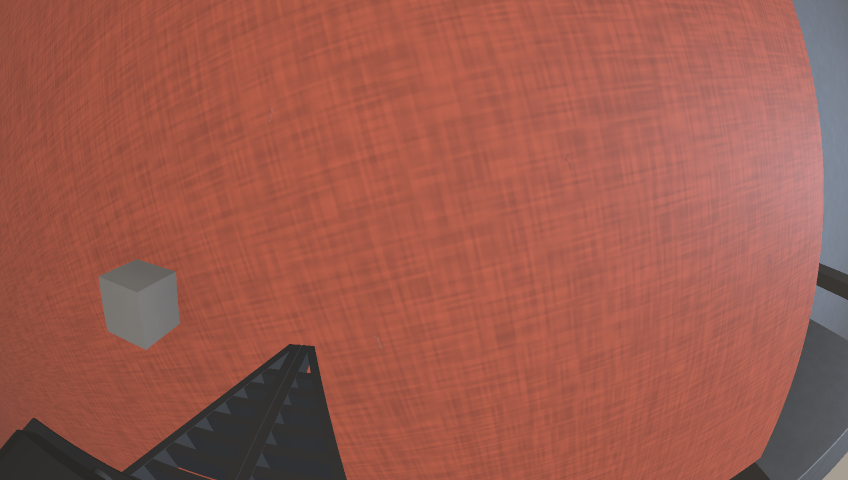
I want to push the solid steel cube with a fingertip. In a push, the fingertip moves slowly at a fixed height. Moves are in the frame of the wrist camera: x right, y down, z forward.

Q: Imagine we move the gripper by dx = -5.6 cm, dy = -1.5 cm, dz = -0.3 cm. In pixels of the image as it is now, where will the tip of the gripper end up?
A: [153, 292]

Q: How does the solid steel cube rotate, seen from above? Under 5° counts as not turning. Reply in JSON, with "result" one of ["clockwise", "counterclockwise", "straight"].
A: {"result": "counterclockwise"}

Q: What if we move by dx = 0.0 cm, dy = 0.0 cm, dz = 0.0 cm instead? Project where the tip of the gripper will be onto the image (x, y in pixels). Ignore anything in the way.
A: [302, 349]

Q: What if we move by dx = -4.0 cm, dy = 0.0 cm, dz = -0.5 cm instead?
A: [189, 342]

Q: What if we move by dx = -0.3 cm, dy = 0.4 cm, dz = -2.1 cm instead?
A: [265, 388]

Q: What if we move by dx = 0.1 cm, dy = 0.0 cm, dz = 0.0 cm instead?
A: [306, 350]

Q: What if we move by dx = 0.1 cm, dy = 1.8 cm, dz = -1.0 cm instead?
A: [300, 417]
